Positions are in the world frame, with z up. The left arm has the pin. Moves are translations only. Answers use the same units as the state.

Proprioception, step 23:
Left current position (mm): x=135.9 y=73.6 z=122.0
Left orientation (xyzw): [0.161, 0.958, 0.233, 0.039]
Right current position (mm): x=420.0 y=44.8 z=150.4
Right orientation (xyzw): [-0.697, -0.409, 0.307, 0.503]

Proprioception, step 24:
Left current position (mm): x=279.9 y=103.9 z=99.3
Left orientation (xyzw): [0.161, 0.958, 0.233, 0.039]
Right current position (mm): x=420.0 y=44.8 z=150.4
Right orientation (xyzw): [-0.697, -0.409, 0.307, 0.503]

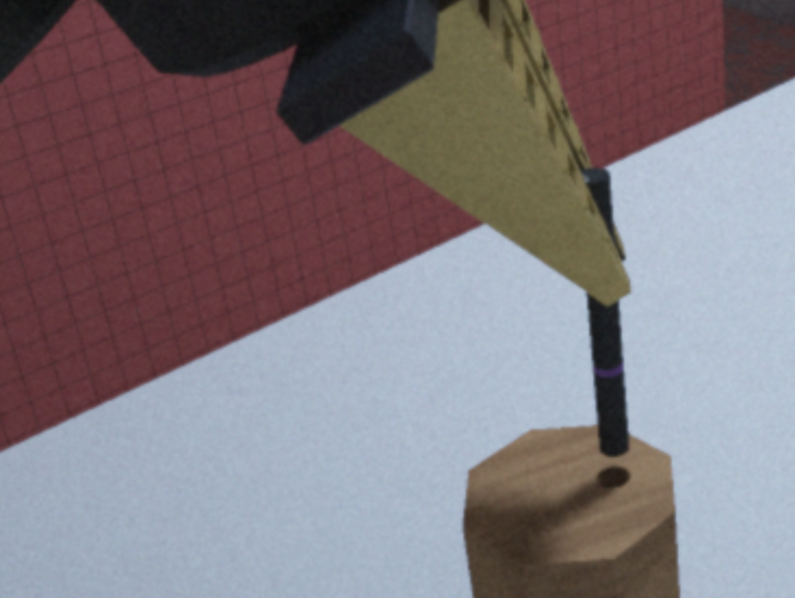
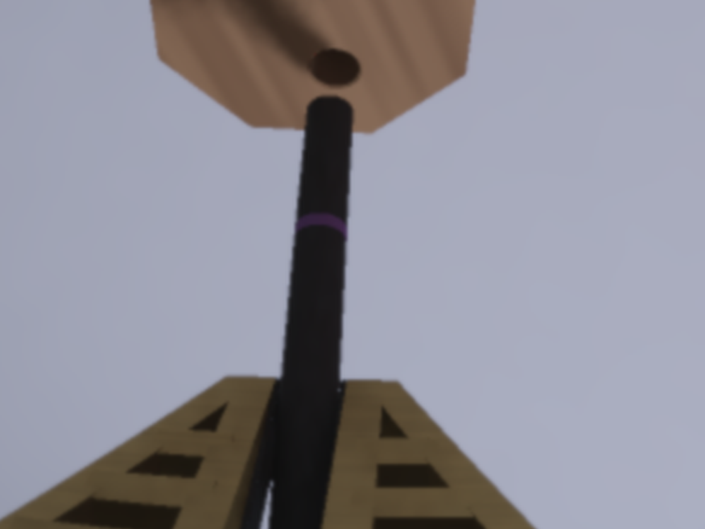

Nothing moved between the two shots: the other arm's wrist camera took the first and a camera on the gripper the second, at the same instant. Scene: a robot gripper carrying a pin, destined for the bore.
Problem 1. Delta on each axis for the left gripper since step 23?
x=144.0 y=30.3 z=-22.7
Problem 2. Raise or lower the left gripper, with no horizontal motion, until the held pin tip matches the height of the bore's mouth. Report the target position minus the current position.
x=0.0 y=0.0 z=-6.9
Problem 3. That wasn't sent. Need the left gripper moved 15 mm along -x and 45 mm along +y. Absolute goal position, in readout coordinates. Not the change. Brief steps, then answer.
Now at x=279.9 y=103.9 z=99.3
Move by x=-15.0 y=45.0 z=0.0
x: 279.9 - 15.0 = 264.9
y: 103.9 + 45.0 = 148.9
z: 99.3 + 0.0 = 99.3
Final answer: x=264.9 y=148.9 z=99.3
